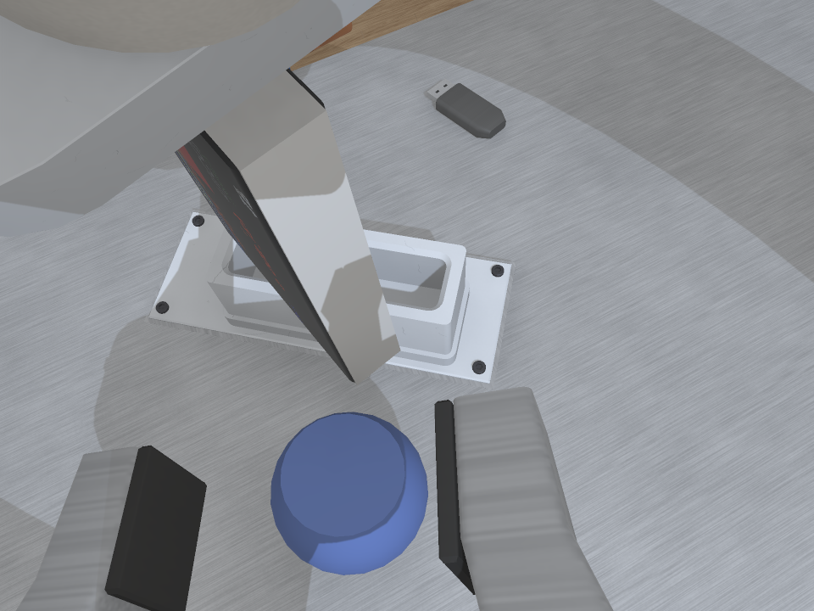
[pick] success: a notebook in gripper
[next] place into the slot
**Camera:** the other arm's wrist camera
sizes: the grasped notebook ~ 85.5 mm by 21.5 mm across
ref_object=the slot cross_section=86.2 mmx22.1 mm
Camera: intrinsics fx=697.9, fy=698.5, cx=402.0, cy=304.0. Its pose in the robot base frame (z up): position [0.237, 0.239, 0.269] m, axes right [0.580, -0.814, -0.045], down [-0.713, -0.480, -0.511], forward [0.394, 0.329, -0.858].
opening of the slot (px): (335, 263)
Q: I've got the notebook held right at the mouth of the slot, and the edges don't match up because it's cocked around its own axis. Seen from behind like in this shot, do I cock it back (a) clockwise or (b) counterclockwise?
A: b
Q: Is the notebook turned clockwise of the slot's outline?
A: Yes.
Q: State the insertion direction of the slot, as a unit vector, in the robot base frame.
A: [0.08, 0.03, -1.00]
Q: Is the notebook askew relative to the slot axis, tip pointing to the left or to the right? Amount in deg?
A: 2.9 deg right
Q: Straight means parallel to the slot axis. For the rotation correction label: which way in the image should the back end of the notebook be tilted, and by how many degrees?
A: Right, 2.9°
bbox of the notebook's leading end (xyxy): [226, 198, 400, 384]
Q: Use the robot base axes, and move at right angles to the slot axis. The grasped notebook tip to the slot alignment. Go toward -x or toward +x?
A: +x
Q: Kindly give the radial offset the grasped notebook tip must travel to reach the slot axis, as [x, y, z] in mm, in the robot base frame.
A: [16.6, 2.4, 1.4]
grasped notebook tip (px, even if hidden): (308, 285)
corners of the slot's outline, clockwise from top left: (241, 223), (447, 257), (436, 307), (224, 269)
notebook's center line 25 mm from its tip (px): (292, 253)
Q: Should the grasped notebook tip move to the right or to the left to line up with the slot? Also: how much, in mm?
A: 12.2 mm right
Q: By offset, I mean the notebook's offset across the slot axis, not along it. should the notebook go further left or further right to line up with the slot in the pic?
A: further right
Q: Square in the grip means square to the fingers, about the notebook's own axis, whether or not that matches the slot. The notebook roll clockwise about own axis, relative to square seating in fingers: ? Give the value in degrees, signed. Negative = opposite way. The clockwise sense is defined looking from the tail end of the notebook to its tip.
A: +1.1
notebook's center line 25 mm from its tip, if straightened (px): (295, 250)
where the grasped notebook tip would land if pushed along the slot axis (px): (314, 298)
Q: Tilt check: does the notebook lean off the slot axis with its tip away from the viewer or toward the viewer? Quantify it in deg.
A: 1.3 deg away
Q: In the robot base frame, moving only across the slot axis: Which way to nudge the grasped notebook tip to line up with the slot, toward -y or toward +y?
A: +y
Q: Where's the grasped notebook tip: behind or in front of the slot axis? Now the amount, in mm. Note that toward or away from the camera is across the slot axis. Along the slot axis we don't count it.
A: 11.6 mm in front
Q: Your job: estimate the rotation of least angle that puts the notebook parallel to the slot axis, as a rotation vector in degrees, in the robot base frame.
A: [1, 3, 0]
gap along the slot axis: 11.1 mm
